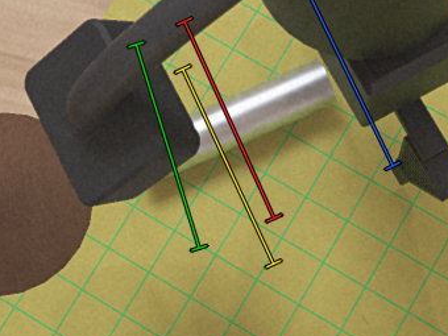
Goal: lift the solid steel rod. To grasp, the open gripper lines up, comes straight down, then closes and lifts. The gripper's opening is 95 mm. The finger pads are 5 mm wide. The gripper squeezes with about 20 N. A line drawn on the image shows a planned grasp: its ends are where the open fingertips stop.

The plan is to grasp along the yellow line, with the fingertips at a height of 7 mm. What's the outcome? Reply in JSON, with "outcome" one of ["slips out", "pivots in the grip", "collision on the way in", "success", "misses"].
{"outcome": "success"}
